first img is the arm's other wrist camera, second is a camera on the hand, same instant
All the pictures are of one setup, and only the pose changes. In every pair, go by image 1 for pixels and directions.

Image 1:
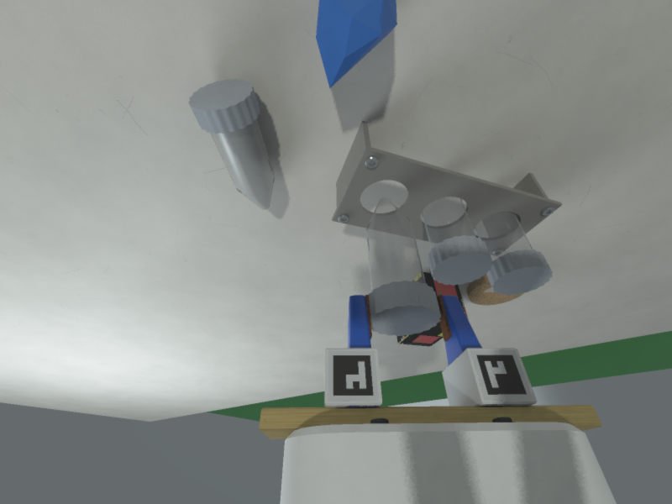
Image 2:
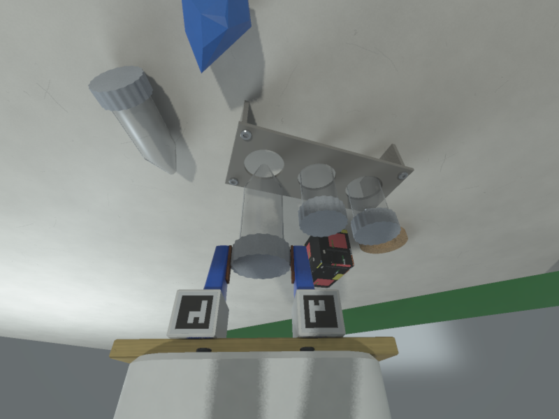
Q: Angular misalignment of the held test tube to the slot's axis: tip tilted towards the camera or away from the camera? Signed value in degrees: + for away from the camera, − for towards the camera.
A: 0
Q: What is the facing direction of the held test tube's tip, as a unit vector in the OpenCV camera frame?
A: [-0.01, -0.80, 0.60]

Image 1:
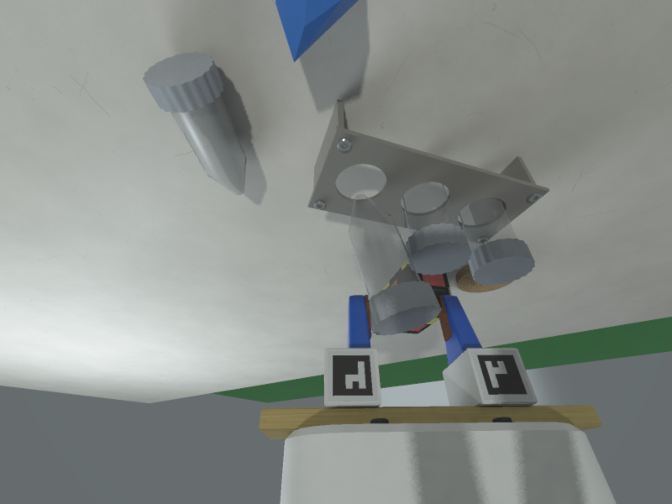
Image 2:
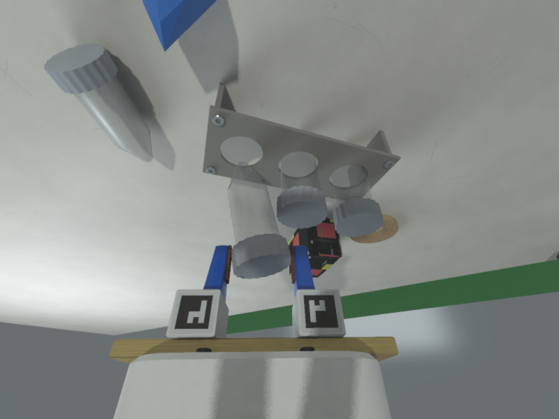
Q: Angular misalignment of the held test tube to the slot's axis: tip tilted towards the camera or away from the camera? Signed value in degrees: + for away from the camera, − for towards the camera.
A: -2
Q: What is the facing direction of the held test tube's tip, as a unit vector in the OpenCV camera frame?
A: [-0.23, -0.81, 0.54]
